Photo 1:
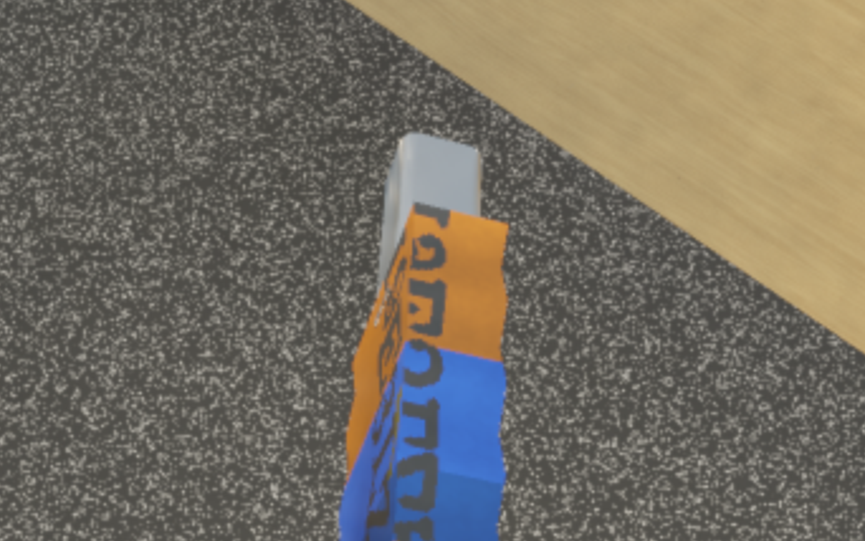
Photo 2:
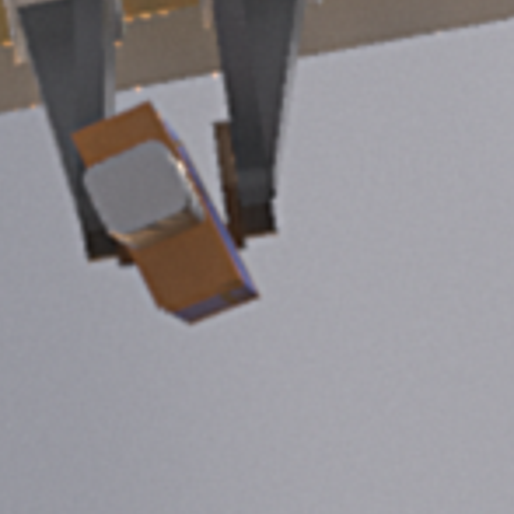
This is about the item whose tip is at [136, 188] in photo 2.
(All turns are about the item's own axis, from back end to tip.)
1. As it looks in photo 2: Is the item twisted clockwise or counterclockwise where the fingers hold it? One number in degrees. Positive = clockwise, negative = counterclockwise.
-16

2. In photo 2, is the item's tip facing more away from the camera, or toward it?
Toward

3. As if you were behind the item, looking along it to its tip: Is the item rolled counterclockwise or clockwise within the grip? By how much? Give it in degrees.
Clockwise, 16°

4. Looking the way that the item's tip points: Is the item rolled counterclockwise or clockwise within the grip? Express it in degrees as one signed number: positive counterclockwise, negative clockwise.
-16
